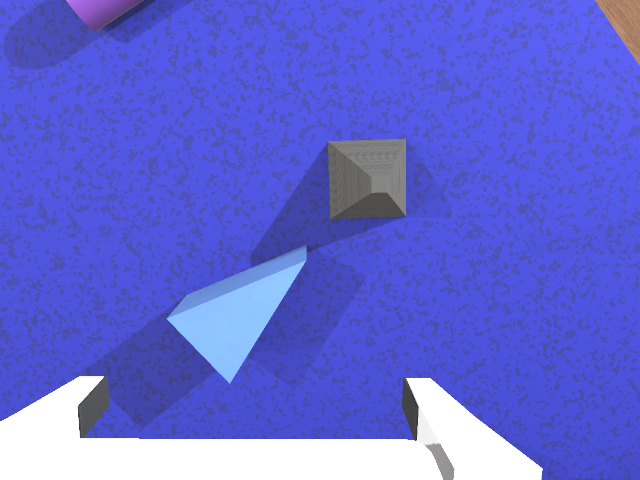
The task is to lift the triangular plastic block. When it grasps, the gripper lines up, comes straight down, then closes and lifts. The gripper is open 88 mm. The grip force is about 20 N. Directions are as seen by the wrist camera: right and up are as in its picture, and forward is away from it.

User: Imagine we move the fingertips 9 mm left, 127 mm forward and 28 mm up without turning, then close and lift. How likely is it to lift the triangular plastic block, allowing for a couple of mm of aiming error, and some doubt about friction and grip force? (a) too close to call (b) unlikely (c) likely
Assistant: c
